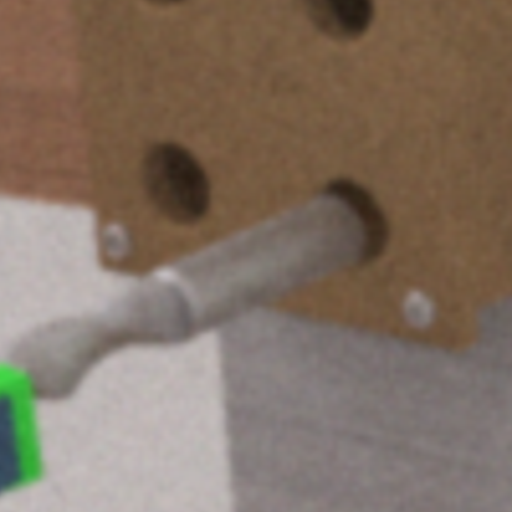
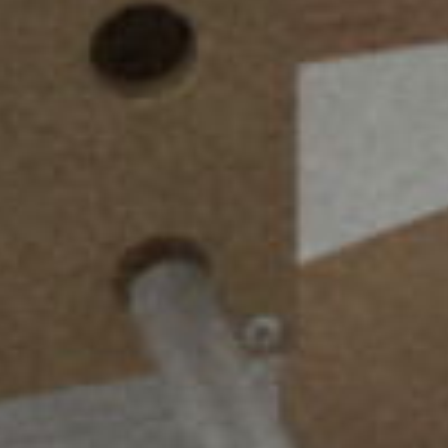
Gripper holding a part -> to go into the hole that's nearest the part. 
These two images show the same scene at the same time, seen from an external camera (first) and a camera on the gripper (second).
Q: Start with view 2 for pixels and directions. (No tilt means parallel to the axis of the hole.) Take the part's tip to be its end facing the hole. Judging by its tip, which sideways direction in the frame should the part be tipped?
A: Right

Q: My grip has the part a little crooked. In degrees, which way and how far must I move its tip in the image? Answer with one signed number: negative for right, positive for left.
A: -6°
